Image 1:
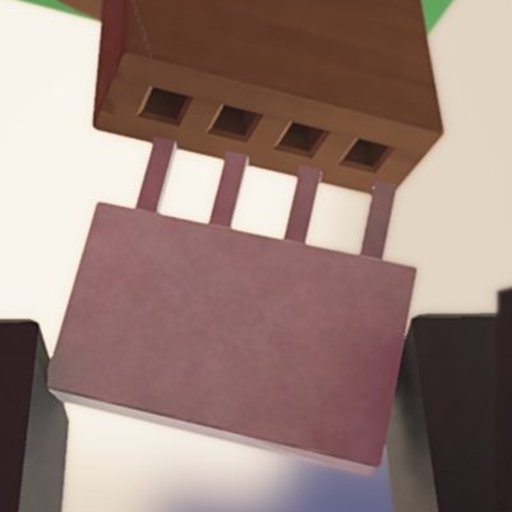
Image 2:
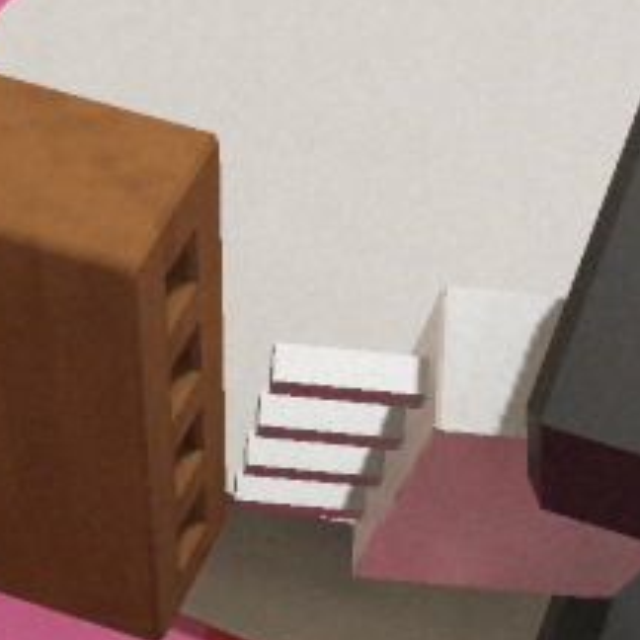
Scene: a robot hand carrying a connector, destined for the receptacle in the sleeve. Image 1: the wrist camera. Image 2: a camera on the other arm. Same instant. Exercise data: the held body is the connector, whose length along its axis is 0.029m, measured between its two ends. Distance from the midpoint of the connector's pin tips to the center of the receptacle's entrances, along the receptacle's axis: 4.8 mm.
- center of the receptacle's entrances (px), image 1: (268, 132)
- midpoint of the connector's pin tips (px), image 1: (273, 164)
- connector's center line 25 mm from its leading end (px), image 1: (219, 390)
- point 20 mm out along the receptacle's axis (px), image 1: (275, 285)
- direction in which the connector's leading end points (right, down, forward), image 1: [0.24, -0.93, 0.28]
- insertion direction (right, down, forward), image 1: [0.01, -0.83, 0.56]
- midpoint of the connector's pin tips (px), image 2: (252, 433)
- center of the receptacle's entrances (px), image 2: (187, 413)
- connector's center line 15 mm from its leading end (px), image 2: (474, 455)
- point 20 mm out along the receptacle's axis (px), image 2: (470, 499)
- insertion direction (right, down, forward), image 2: [-0.93, -0.31, 0.19]
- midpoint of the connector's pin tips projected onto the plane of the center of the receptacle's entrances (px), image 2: (185, 413)
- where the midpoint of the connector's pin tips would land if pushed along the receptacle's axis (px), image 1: (272, 131)
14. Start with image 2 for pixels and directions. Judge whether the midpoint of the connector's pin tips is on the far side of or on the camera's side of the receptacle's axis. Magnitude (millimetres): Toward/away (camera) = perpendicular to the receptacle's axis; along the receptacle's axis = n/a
camera's side, 0.4 mm
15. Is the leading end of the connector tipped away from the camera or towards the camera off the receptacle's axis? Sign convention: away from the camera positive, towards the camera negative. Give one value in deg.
-18.9
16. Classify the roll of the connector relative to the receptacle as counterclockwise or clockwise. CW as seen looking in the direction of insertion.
counterclockwise
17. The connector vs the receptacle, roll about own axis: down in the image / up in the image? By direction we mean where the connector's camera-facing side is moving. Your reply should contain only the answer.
down
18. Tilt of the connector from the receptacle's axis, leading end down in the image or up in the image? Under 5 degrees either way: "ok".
down
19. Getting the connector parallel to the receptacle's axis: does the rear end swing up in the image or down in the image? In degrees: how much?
down, 11.4 degrees
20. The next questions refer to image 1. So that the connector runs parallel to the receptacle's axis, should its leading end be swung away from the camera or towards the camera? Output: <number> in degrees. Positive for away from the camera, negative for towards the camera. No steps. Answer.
16.4
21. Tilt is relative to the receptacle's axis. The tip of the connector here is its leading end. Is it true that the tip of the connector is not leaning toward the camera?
No
